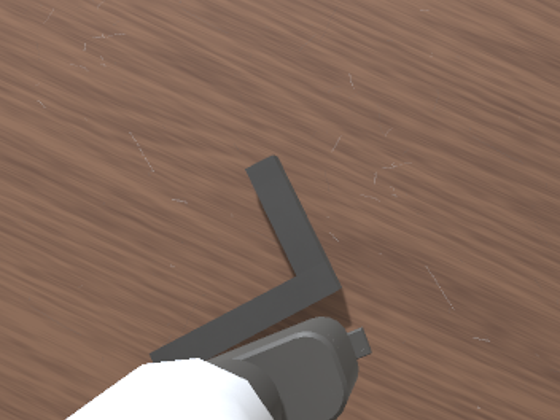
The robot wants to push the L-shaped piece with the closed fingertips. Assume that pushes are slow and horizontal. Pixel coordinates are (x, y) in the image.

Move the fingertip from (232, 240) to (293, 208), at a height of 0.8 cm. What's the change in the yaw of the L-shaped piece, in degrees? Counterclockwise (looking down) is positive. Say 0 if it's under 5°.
-12

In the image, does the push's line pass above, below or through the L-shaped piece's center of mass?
Above it

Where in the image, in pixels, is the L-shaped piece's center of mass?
(262, 278)

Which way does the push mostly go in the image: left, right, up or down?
right
